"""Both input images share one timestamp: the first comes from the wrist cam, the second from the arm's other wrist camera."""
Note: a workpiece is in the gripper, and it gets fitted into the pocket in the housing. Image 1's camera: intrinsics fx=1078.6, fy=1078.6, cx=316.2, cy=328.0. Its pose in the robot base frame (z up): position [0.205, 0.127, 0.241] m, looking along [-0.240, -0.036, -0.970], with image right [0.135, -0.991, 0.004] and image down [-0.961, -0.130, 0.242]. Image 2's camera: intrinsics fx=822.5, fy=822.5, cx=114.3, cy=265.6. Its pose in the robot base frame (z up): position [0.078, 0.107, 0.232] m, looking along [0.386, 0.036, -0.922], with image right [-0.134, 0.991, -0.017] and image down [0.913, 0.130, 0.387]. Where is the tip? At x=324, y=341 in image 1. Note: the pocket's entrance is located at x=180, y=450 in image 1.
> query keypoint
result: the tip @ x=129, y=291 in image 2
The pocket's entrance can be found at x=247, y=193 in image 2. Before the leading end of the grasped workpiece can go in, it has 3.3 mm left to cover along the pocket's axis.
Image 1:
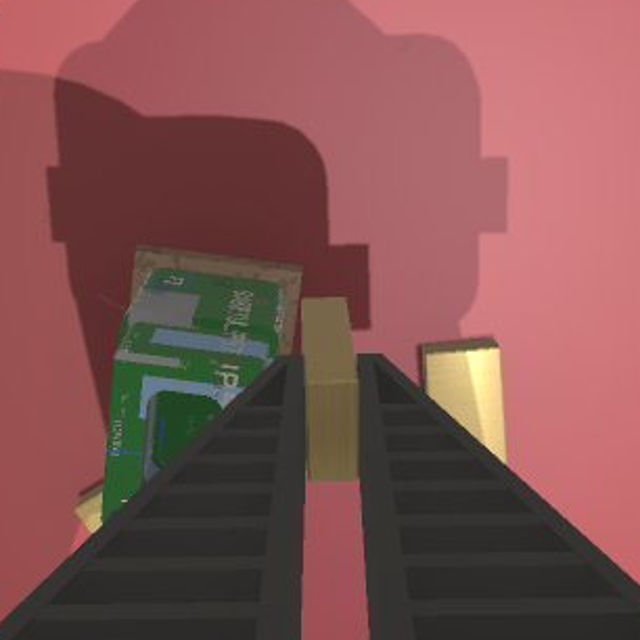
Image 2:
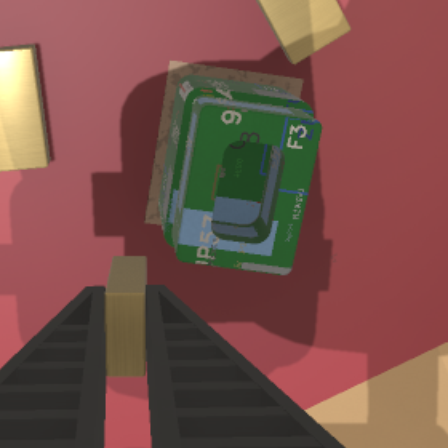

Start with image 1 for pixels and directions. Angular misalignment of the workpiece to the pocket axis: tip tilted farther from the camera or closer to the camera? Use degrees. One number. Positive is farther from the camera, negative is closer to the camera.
-5
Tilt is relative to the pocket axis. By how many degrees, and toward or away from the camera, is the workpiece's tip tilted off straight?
5 degrees, toward the camera.
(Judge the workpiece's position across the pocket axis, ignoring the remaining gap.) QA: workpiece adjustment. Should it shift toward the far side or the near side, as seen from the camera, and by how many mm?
Far side, 27.1 mm
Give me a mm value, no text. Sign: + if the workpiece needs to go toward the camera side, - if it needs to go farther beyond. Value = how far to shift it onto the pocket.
-27.1
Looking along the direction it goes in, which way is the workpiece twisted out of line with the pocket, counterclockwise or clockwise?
It's twisted 9° counterclockwise out of line.
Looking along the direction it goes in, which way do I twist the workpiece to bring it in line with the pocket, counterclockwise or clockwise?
Twist it 9° clockwise.
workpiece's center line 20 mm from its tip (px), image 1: x=329, y=392
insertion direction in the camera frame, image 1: [0.01, -0.32, 0.95]
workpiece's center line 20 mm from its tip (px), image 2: x=127, y=316
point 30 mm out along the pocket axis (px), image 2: x=270, y=229
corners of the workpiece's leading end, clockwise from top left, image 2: x=112, y=255, x=146, y=255, x=146, y=326, x=113, y=326
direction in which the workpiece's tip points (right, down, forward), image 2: [0.05, -0.23, 0.97]
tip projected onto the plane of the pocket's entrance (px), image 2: x=129, y=286
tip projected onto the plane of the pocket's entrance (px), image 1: x=324, y=335
